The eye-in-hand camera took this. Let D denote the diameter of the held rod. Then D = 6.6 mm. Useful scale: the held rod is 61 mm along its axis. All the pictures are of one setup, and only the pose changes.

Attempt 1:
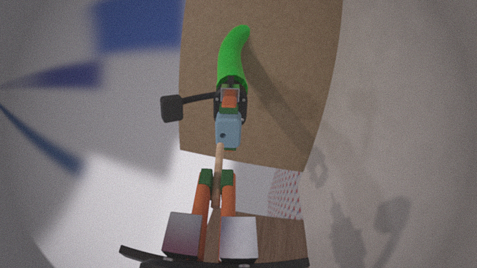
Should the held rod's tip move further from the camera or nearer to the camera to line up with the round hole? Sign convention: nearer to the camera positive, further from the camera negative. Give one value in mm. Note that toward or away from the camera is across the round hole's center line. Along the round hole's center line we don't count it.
-21.4
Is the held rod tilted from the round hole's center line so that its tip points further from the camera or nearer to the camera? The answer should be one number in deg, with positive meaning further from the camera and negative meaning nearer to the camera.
-7
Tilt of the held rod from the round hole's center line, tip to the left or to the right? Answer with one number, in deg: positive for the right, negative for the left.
-1
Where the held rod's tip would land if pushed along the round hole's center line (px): (223, 120)

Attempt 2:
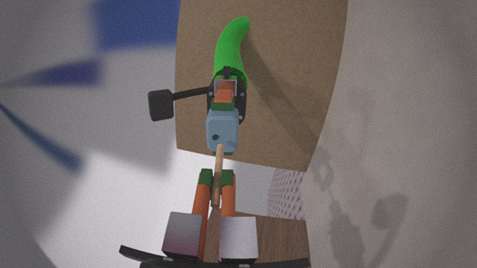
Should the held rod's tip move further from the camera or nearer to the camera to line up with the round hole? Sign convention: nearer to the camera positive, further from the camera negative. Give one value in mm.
0.8
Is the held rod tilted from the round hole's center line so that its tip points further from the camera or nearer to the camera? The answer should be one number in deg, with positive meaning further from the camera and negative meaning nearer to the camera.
-3
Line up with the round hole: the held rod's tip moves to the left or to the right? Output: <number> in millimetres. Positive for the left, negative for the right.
5.7
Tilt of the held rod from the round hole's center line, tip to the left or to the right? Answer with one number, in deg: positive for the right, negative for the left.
0
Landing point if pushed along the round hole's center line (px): (221, 139)

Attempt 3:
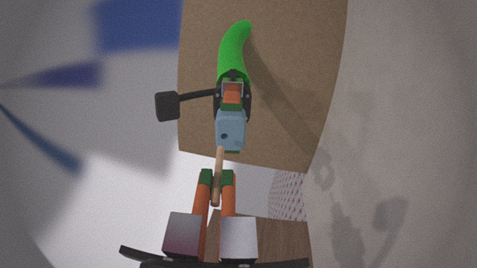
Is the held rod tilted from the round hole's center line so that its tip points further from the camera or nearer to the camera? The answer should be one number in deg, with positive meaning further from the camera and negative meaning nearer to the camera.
0
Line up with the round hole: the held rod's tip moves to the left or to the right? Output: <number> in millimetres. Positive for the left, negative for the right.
-2.2
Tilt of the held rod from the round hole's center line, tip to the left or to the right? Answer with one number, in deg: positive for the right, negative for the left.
0
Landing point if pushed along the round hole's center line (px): (222, 136)

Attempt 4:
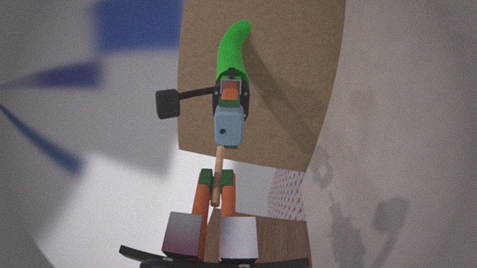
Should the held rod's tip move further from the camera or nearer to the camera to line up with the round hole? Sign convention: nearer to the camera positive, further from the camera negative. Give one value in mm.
0.0
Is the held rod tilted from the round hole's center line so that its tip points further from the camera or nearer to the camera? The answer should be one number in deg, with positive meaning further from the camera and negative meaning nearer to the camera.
0
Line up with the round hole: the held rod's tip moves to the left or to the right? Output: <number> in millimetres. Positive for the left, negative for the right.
0.0
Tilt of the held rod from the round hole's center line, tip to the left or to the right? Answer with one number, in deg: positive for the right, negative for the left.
0
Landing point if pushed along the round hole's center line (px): (222, 131)
